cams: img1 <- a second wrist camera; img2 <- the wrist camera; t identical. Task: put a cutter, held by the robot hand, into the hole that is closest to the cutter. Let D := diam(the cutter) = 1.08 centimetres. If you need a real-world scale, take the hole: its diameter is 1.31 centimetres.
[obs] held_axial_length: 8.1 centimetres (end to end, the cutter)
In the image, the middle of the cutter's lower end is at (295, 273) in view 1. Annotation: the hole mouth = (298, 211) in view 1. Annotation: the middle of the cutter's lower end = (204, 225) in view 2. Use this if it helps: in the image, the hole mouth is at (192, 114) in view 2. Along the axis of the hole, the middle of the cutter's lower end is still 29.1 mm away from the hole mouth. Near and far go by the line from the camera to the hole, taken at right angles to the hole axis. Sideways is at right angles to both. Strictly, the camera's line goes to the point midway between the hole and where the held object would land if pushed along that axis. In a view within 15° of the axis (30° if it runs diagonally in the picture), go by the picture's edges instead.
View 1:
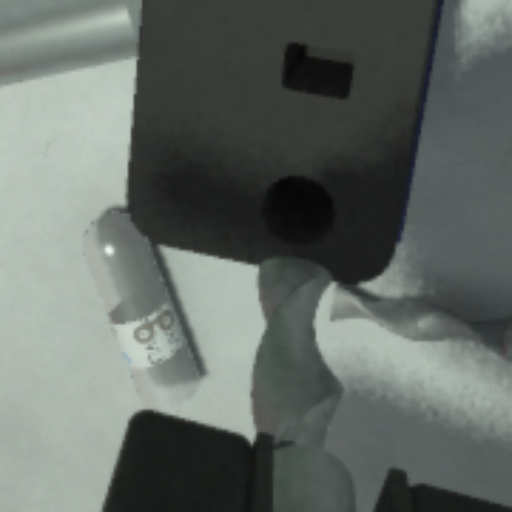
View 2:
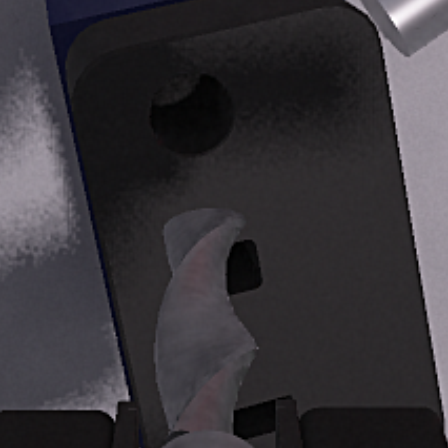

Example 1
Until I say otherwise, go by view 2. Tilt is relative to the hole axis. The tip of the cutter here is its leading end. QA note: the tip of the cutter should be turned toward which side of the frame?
Left

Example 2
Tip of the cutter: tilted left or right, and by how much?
Right by 10.9°

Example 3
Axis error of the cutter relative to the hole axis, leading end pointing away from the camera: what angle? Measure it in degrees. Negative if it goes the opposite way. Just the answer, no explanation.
-1.1

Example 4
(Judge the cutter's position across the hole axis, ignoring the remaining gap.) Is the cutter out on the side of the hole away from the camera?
Yes

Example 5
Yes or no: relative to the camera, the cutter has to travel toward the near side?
Yes
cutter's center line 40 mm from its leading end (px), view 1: (298, 454)
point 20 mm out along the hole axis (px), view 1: (275, 267)
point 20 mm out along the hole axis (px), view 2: (215, 157)
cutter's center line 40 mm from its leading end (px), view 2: (207, 438)
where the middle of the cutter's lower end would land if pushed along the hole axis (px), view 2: (172, 151)
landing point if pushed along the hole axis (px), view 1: (324, 190)
